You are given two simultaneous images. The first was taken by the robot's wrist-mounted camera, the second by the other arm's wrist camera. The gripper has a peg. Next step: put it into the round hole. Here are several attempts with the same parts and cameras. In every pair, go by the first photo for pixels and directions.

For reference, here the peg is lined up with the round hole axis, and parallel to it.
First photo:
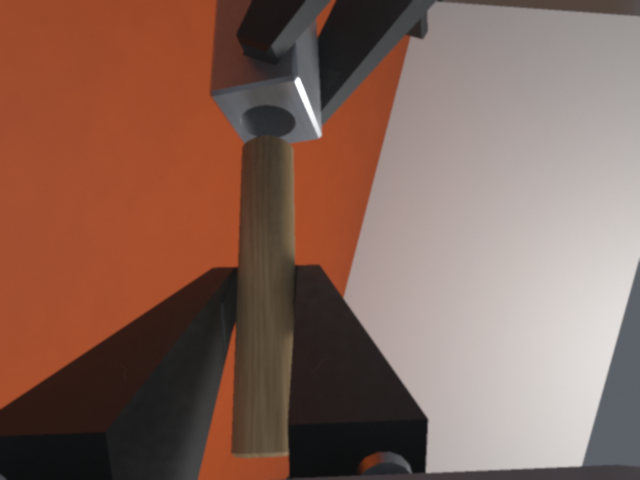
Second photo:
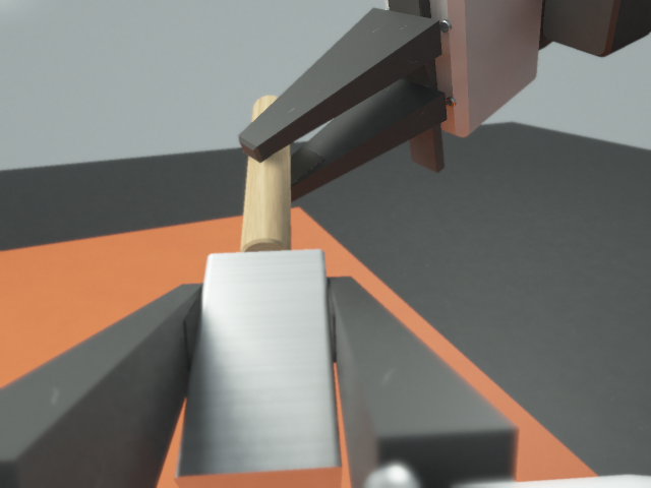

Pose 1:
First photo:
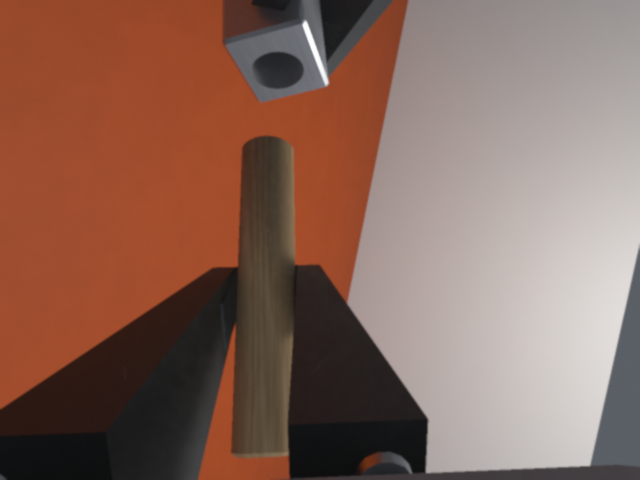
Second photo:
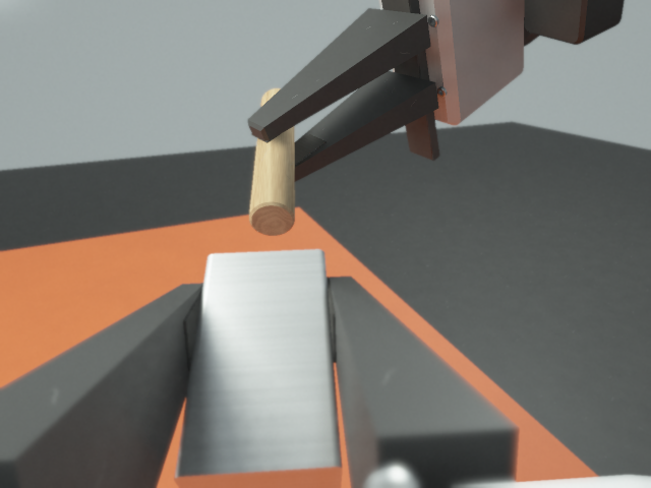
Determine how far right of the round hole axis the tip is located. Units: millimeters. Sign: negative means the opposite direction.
-4.5
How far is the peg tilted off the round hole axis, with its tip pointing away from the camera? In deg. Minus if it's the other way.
0
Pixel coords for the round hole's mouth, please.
(277, 71)
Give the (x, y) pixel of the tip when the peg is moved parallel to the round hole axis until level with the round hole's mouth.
(264, 72)

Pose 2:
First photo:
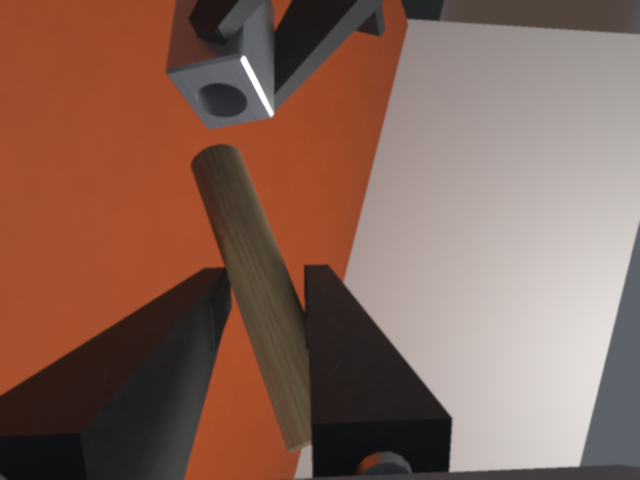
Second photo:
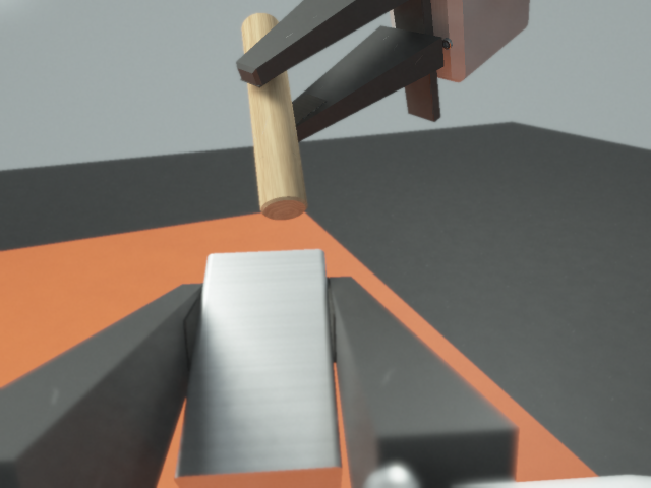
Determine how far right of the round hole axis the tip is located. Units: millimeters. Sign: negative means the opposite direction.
-0.7
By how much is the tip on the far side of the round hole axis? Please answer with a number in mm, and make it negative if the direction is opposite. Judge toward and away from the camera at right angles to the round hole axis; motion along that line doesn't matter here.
-6.3
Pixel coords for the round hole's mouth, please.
(221, 101)
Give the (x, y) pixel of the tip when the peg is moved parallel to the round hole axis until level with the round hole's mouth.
(220, 88)

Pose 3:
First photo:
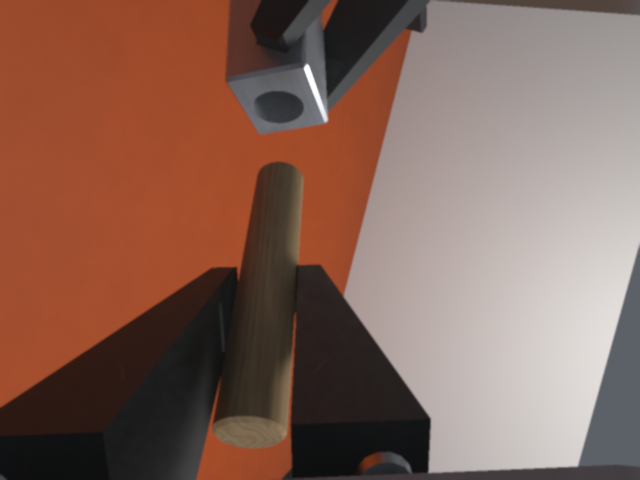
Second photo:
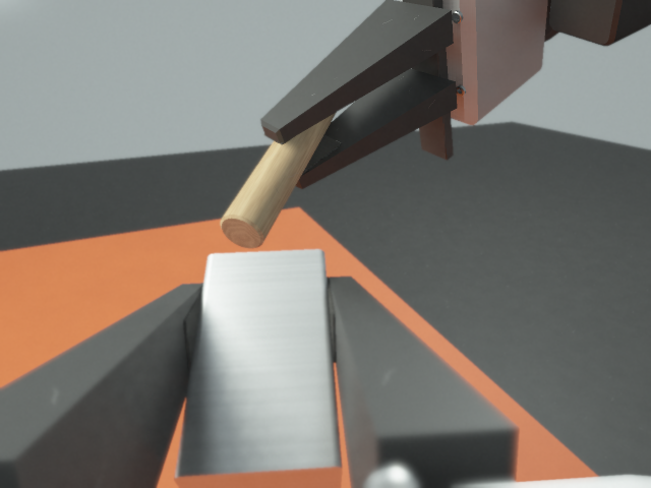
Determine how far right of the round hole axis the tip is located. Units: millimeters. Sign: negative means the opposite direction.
0.7
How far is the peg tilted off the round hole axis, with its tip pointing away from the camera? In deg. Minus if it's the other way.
22
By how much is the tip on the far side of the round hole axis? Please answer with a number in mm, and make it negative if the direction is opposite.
9.0
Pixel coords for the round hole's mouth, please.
(278, 107)
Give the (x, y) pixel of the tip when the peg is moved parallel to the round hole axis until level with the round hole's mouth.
(280, 123)

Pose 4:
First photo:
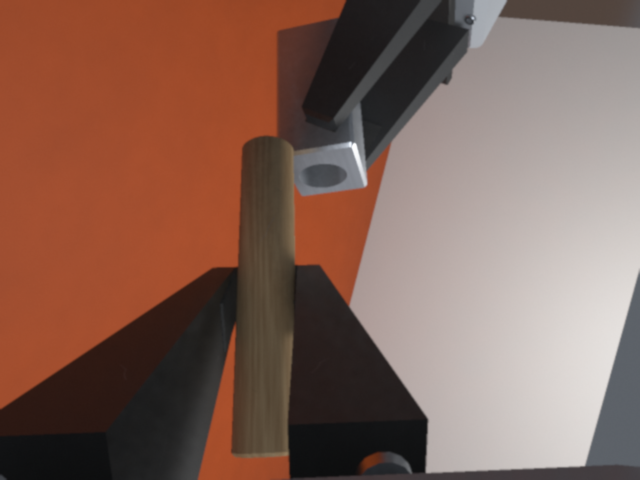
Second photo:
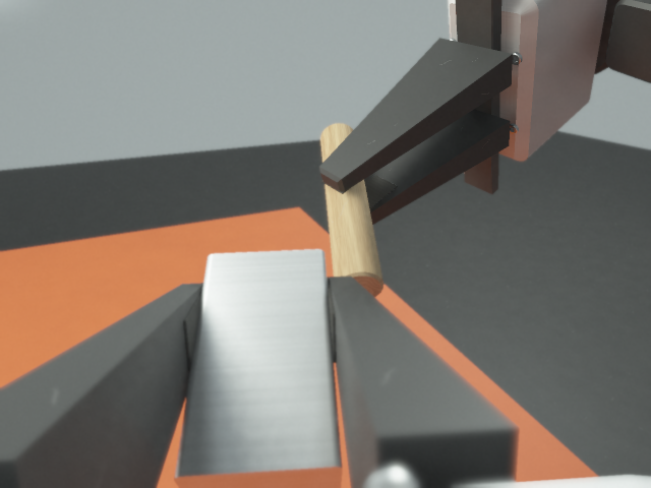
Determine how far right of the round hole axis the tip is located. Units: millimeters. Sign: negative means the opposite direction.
-18.3
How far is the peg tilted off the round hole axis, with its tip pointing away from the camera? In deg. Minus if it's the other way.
0
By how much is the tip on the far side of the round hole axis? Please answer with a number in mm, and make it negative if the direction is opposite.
-25.1
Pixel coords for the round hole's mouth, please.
(323, 176)
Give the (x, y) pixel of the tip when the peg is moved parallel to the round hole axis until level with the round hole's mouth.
(267, 137)

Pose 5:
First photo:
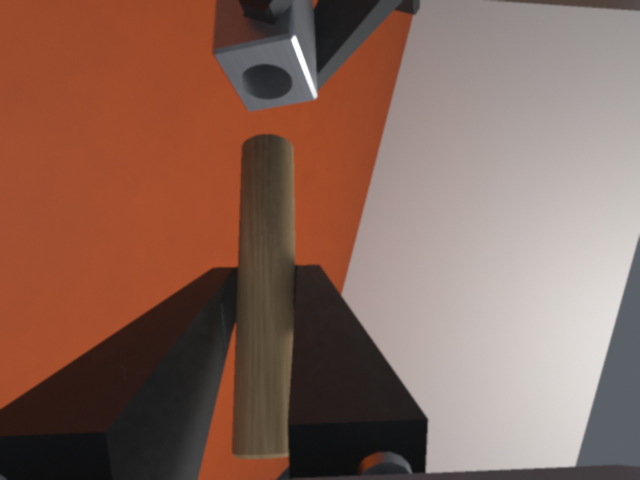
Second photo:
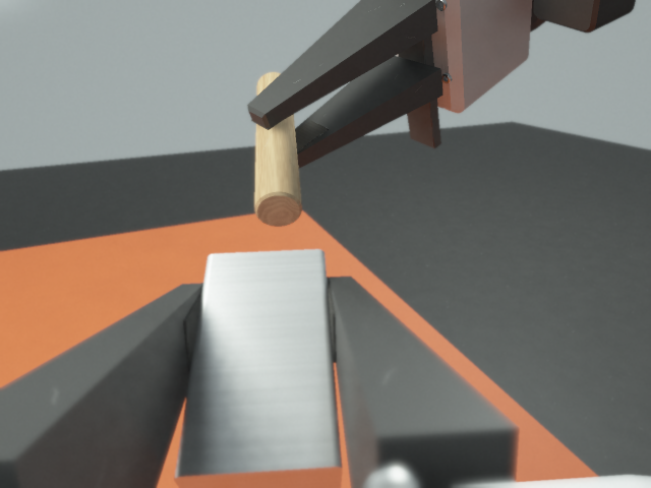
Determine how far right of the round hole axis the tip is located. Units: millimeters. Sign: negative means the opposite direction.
0.6
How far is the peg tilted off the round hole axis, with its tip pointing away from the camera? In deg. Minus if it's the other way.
-2
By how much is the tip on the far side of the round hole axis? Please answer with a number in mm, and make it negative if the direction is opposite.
-4.3
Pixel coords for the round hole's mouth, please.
(266, 82)
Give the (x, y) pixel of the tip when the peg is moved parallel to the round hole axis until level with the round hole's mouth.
(268, 73)
